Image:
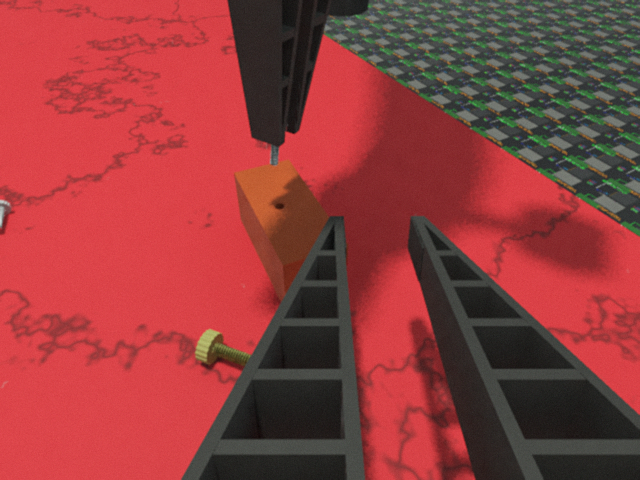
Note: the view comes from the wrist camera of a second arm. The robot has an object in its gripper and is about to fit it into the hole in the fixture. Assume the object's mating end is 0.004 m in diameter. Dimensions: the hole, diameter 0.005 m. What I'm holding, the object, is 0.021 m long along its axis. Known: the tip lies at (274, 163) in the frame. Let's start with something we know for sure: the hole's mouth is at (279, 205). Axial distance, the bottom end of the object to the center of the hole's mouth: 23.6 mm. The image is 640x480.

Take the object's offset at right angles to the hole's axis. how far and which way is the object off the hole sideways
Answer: 1.3 mm left
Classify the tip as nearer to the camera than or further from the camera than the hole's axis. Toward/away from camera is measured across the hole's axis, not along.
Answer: further
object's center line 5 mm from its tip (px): (274, 154)
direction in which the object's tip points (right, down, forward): [-0.12, 0.76, 0.64]
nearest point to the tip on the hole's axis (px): (277, 166)
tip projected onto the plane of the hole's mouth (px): (276, 202)
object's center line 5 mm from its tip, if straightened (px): (273, 154)
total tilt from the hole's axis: 8°
